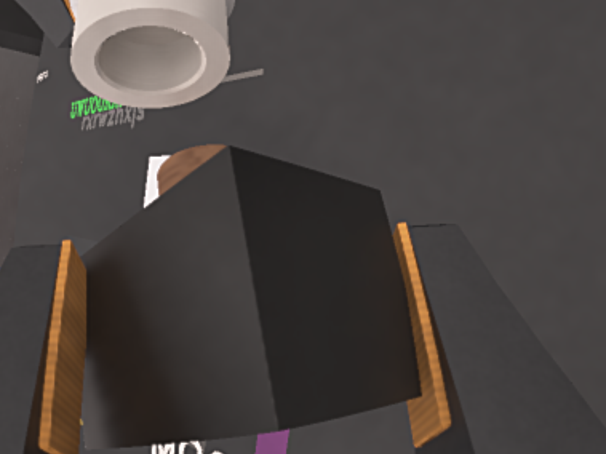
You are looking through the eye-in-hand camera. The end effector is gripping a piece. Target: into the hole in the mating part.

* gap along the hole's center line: 11.2 mm

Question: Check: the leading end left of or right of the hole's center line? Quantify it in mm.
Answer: 6.9 mm right

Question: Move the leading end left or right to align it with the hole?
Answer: left
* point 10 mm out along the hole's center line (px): (148, 127)
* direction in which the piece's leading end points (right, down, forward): [-0.16, -0.92, 0.36]
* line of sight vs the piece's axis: 63°
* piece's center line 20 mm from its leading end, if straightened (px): (212, 315)
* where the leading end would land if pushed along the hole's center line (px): (201, 100)
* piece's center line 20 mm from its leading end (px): (226, 313)
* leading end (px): (204, 168)
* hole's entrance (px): (150, 63)

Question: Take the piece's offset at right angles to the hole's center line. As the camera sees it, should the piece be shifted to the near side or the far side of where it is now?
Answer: the near side

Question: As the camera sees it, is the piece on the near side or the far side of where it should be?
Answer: the far side
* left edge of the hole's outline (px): (98, 65)

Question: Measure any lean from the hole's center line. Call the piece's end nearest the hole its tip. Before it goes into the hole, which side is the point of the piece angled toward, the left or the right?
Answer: It's angled toward the left.

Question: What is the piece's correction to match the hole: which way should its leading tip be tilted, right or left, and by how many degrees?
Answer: Right, 5 degrees
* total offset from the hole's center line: 11.1 mm
